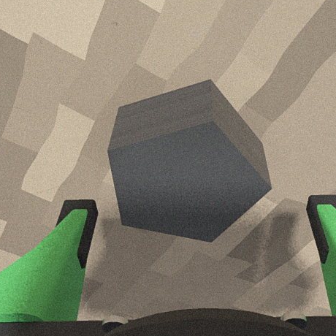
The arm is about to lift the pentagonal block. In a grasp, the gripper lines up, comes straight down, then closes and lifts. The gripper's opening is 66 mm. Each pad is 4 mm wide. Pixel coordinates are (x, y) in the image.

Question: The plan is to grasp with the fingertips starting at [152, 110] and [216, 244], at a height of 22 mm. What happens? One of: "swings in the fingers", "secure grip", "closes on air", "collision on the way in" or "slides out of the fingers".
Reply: secure grip
